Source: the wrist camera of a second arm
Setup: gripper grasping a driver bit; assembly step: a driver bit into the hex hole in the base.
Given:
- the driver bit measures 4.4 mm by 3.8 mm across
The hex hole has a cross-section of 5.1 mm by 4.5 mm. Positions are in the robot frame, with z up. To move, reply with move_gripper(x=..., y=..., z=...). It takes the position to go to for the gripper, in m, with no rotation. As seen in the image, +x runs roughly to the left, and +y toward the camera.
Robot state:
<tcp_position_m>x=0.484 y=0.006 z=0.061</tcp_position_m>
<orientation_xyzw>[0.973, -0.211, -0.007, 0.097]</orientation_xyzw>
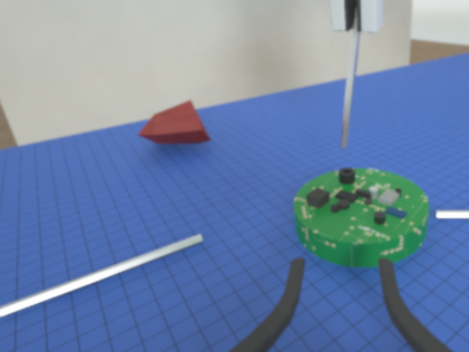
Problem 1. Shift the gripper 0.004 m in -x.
move_gripper(x=0.480, y=0.006, z=0.061)
